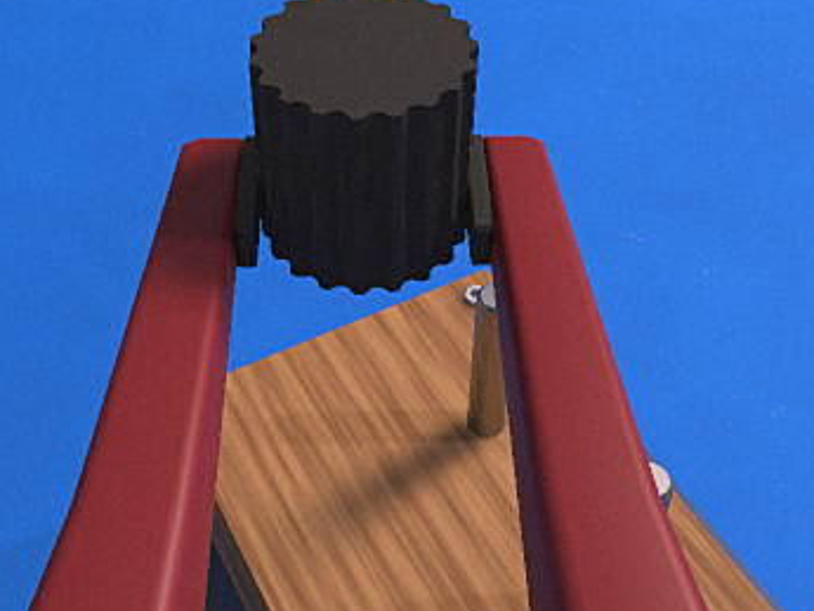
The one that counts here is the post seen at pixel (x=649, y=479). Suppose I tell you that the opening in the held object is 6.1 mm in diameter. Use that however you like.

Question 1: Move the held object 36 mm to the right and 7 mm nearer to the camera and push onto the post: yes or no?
Yes. It's already straight, so go ahead.

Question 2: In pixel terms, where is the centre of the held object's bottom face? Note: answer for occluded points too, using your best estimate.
(364, 218)

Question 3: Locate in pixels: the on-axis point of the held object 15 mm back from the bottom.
(363, 114)

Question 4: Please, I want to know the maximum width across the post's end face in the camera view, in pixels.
41 px

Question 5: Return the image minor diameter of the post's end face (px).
32 px

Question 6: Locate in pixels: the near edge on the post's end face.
(650, 495)

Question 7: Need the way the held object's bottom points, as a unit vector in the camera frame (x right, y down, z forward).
[0.01, 0.79, 0.61]

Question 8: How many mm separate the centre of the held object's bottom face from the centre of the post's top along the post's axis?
30 mm

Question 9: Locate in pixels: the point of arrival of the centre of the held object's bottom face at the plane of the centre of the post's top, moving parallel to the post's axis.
(365, 387)

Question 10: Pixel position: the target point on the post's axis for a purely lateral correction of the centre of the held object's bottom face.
(690, 308)
